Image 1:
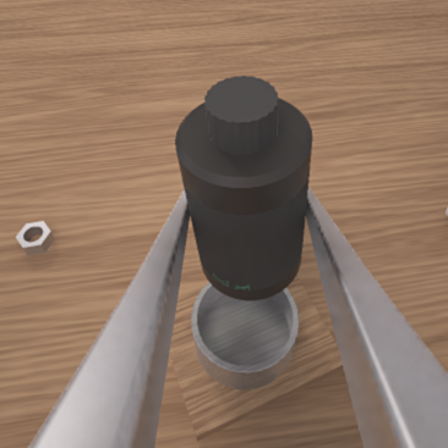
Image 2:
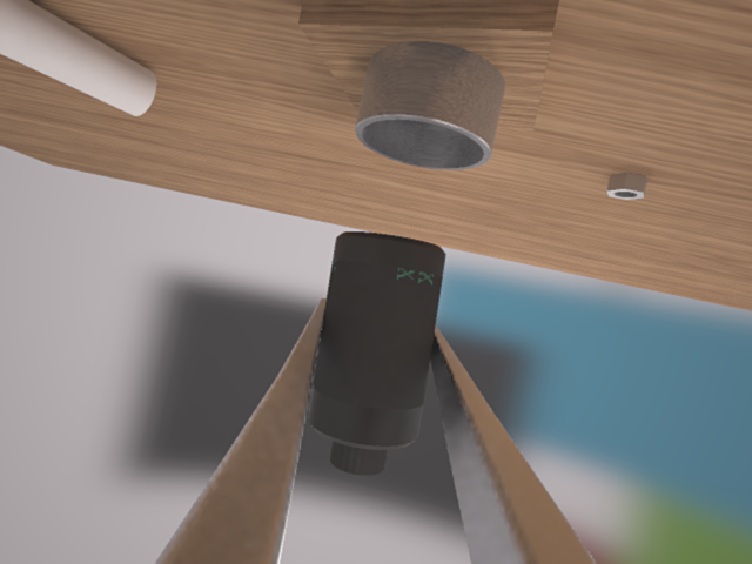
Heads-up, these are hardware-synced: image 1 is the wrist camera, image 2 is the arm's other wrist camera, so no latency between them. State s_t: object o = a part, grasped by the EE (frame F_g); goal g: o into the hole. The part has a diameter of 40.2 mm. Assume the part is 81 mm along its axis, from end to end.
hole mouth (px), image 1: [245, 315]
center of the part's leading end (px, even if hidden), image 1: [250, 255]
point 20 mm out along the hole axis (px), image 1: [245, 294]
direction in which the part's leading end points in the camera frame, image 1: [0.04, 0.69, 0.72]
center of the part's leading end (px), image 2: [391, 241]
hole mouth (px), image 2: [421, 146]
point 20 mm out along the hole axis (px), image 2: [409, 203]
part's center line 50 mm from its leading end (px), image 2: [370, 377]
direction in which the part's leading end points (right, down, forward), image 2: [0.15, -0.99, 0.01]
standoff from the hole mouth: 32.5 mm
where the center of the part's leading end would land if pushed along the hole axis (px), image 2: [410, 154]
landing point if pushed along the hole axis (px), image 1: [249, 293]

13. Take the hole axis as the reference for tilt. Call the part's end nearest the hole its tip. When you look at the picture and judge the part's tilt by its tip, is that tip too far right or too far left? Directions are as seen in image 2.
The tip is too far left.

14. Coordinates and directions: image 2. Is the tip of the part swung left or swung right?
It's swung left.

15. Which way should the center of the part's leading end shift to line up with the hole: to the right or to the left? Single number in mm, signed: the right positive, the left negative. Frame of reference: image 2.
3.6

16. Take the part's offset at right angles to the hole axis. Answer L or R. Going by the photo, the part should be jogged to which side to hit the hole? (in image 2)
R

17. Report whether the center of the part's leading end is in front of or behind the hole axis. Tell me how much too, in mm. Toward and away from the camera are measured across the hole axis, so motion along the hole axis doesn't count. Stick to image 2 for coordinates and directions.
behind, 9.9 mm

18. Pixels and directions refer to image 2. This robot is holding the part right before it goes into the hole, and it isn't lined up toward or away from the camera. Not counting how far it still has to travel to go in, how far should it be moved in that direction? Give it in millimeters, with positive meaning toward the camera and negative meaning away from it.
+9.9 mm
